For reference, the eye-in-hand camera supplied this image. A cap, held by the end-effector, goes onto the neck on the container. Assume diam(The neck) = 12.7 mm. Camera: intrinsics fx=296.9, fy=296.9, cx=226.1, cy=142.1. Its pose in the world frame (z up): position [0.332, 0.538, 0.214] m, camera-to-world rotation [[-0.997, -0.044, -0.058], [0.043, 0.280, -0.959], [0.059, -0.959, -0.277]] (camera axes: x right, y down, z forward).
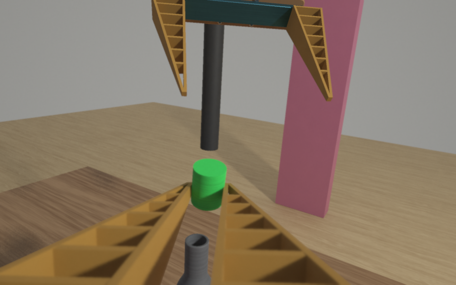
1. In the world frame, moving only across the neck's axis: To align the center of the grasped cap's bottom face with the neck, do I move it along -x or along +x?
+x
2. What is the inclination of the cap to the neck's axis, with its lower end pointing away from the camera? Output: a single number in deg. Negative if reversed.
+11
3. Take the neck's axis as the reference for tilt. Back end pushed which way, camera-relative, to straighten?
Away from the camera.
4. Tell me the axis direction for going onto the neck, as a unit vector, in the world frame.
[0.00, 0.00, -1.00]
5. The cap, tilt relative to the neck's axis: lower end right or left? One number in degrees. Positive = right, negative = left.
-2
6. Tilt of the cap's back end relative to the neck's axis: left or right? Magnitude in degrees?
Right, 2 degrees
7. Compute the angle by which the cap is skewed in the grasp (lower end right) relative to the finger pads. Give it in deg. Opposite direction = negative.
-6
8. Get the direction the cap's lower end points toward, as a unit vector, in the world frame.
[0.04, -0.19, -0.98]
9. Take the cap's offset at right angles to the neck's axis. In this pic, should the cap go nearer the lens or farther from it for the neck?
Nearer
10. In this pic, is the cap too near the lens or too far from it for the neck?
Too far
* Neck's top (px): [197, 240]
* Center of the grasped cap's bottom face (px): [206, 200]
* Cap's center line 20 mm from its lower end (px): [209, 169]
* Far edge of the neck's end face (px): [197, 233]
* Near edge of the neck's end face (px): [196, 247]
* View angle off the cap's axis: 52 degrees
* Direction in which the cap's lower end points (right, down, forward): [-0.11, 0.88, 0.45]
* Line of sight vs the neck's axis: 56 degrees
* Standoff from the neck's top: 18.1 mm
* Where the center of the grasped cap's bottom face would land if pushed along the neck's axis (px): [205, 230]
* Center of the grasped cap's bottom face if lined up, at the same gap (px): [198, 209]
